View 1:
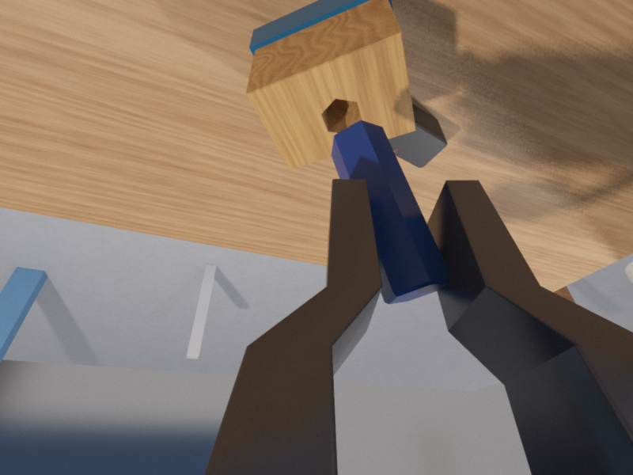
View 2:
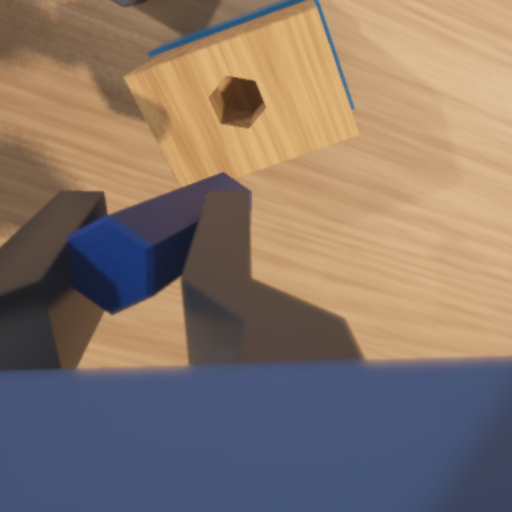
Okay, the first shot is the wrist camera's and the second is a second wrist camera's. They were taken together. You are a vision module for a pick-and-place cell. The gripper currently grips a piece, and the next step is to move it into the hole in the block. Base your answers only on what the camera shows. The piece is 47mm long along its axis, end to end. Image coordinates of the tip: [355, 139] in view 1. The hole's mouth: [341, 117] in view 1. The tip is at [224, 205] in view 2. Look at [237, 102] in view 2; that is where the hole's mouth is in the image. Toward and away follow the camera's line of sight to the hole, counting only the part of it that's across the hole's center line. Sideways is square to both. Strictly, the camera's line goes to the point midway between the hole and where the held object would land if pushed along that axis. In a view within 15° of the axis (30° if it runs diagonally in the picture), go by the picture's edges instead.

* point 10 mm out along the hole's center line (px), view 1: [343, 132]
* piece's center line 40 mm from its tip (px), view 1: [407, 266]
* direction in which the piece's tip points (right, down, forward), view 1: [-0.27, -0.89, 0.38]
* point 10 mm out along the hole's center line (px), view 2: [234, 111]
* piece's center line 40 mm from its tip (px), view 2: [132, 254]
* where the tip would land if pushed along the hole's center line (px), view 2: [238, 154]
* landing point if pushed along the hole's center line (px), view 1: [345, 76]
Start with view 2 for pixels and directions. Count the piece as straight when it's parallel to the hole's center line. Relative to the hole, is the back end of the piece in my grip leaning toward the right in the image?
No
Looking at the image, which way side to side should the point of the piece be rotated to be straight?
Left
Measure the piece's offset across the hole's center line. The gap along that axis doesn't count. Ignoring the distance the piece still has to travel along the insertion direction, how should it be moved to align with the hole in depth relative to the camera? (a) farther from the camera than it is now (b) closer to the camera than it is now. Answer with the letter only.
b
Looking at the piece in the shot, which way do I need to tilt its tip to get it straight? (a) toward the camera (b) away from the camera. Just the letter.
a
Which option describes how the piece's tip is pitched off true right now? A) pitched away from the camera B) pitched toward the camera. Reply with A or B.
A
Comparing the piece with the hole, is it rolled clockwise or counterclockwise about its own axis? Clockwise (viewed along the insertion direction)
clockwise
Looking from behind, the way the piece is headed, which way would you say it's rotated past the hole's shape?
Clockwise.
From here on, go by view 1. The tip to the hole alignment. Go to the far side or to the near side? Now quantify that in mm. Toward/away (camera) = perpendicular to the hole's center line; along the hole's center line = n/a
far side, 16 mm
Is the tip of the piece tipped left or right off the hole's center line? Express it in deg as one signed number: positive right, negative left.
-12
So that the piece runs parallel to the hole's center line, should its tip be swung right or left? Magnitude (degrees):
right, 12°
